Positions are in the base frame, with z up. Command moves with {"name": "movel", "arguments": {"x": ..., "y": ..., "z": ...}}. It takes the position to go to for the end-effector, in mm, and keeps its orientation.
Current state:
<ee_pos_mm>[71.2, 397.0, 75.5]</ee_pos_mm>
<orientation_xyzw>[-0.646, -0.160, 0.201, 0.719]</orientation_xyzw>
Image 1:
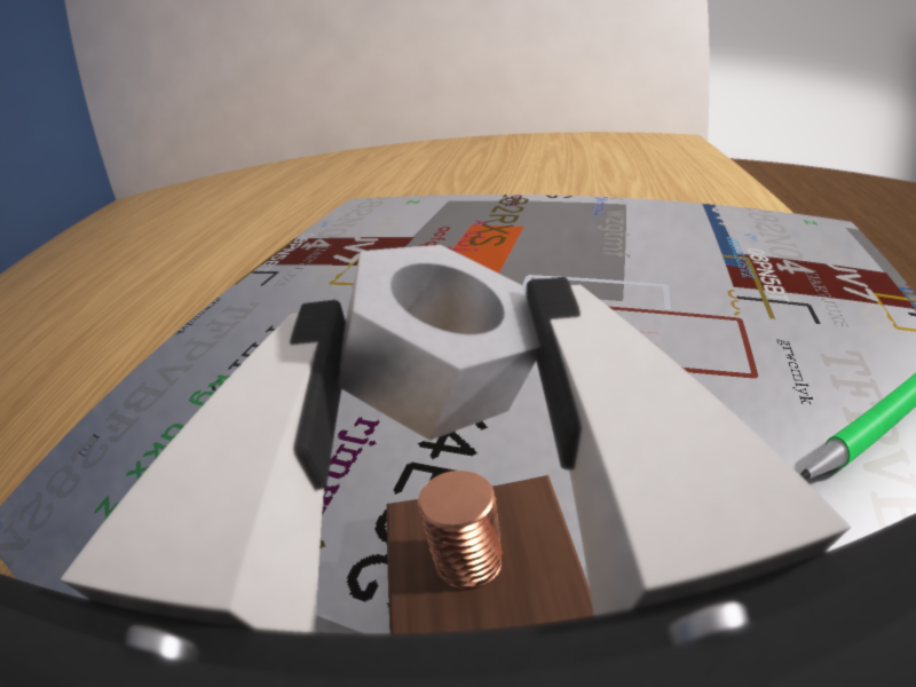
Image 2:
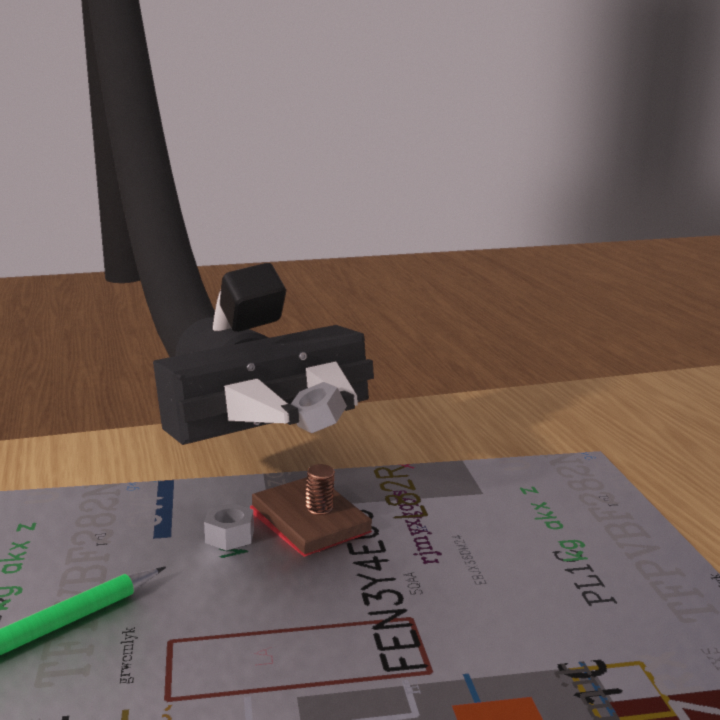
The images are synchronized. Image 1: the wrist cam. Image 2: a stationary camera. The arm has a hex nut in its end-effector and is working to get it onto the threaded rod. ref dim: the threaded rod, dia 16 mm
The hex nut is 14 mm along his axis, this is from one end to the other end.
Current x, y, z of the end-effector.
[71.2, 397.0, 75.5]
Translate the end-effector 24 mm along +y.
{"name": "movel", "arguments": {"x": 71.2, "y": 421.0, "z": 75.5}}
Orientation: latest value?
[-0.646, -0.160, 0.201, 0.719]
